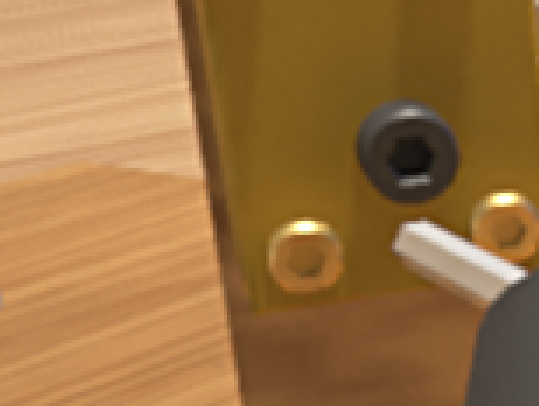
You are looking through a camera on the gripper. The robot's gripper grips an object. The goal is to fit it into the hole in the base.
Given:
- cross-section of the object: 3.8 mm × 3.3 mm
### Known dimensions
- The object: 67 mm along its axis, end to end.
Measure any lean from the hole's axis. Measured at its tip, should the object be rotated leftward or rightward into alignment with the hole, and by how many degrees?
Rightward, 14.0°
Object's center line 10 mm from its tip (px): [466, 270]
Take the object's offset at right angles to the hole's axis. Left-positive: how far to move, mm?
-4 mm
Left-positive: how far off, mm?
4 mm
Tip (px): [414, 243]
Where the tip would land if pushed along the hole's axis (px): [367, 166]
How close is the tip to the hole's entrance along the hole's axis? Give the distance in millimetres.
Unclear when looking along the axis: probably 11 to 31 mm. A look from the side would settle it.
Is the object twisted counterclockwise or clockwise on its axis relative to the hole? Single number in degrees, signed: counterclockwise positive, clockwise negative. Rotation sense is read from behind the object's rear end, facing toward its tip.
-2.6
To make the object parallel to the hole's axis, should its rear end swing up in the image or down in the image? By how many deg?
Down, 0.8°
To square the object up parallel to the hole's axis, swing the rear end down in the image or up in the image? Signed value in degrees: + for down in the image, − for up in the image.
0.8
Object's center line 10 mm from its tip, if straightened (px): [435, 276]
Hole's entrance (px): [412, 158]
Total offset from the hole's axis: 4 mm
